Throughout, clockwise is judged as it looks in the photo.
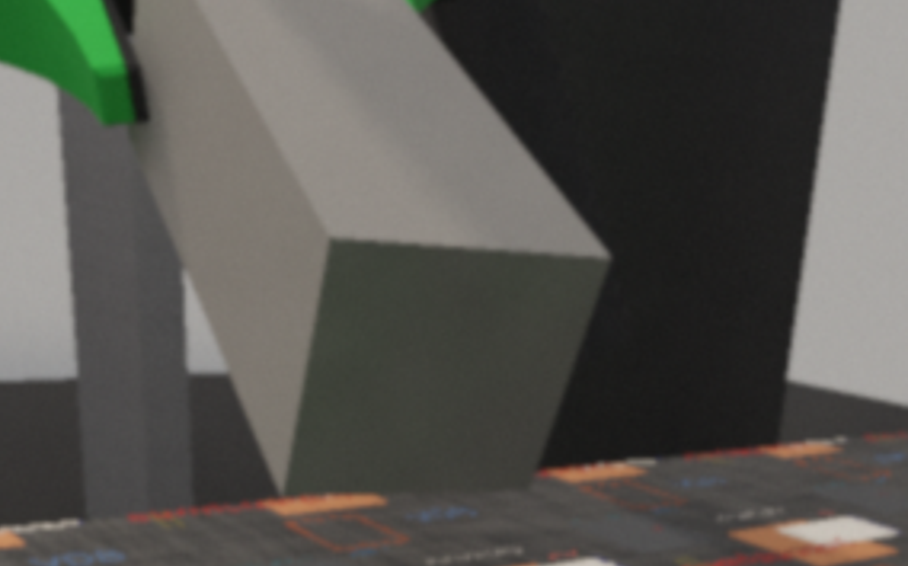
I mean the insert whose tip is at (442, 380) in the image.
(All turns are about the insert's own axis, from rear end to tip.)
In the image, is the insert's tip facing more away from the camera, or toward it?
Toward
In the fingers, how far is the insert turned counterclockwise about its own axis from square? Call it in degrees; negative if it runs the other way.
-14
